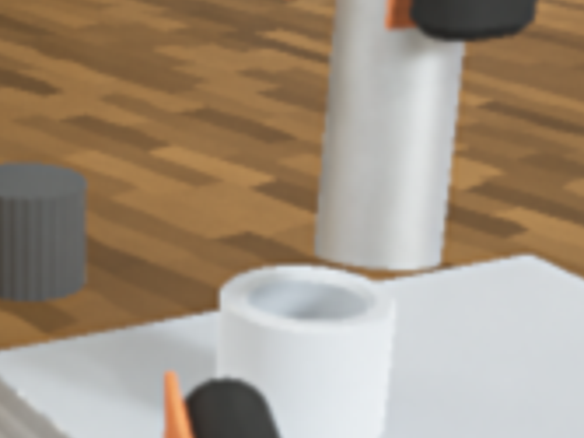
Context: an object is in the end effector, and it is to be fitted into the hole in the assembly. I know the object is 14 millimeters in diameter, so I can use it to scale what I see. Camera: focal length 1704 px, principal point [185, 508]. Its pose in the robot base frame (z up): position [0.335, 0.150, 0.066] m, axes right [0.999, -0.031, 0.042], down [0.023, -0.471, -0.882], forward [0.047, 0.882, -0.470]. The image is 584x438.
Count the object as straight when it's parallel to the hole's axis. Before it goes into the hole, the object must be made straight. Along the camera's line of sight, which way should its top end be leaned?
Toward the camera
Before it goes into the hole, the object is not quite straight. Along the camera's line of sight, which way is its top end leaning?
Away from the camera
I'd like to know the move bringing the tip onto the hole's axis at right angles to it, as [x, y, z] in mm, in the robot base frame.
[-6.4, 7.6, 0.0]
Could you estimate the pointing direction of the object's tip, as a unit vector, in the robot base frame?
[-0.03, -0.17, -0.99]
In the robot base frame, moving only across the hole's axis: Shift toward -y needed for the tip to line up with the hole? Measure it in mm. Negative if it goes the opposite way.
-7.6
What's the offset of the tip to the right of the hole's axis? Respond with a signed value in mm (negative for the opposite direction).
7.4
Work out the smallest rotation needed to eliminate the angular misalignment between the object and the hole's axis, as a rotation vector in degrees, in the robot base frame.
[10, -2, 0]
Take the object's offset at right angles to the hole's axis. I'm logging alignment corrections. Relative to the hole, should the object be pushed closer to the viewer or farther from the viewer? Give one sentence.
It should be pushed farther from the viewer.
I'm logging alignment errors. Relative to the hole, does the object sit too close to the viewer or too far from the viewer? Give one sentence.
It sits too close to the viewer.
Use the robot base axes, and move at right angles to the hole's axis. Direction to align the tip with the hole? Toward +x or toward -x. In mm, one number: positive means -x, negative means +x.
6.4
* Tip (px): [376, 257]
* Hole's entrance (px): [308, 295]
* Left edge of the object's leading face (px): [314, 252]
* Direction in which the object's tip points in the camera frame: [-0.06, 0.95, 0.31]
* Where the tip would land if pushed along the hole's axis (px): [370, 321]
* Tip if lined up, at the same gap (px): [313, 233]
